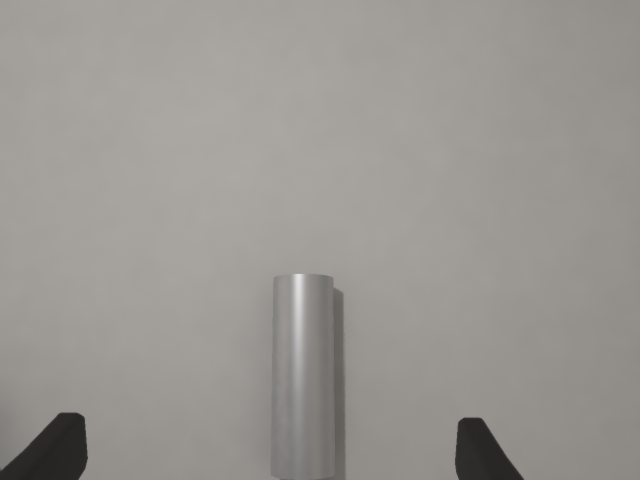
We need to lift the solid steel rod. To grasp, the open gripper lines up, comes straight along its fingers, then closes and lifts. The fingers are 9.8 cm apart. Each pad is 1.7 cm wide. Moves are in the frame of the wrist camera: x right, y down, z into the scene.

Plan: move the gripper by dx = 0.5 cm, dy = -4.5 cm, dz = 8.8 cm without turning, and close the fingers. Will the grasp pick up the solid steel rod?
No.

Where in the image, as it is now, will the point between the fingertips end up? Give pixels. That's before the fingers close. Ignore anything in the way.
[300, 259]
